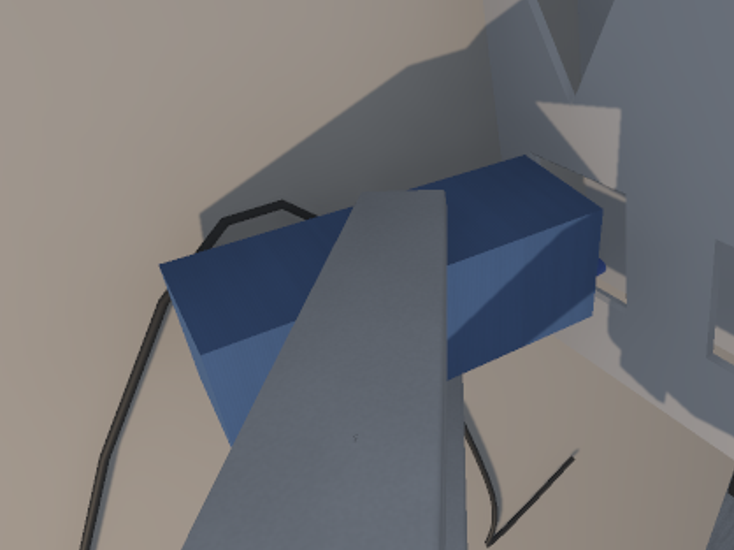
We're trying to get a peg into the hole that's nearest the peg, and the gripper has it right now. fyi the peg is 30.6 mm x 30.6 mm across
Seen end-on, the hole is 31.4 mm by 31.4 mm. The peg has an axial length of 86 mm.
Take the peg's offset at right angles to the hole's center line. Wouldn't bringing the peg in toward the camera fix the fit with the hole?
Yes
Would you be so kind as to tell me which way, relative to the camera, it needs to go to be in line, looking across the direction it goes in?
Toward the camera
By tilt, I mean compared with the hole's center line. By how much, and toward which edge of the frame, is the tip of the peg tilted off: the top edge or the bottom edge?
6° toward the bottom edge
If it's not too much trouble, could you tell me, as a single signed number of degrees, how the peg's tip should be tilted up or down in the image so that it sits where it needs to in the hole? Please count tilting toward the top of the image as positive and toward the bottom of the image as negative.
+6°
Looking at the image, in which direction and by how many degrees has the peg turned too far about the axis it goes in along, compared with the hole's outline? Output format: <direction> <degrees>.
clockwise 5
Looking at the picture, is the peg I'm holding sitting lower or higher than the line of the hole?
higher
